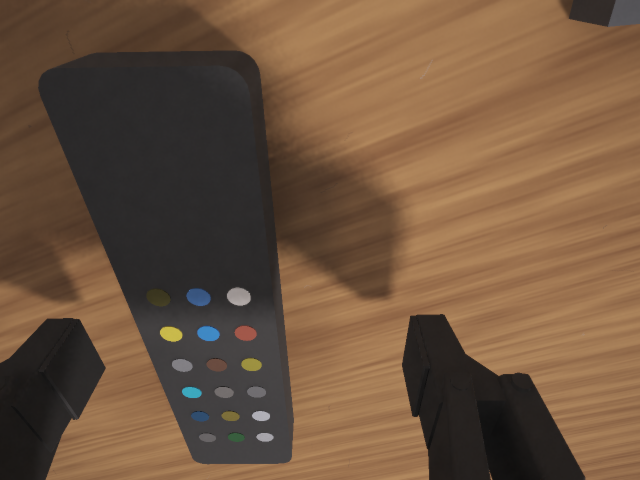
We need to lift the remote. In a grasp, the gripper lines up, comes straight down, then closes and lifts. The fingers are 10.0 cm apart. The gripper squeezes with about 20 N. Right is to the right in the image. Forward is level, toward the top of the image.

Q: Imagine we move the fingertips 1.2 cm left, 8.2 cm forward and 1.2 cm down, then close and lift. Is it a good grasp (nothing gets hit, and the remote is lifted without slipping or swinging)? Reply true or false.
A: true
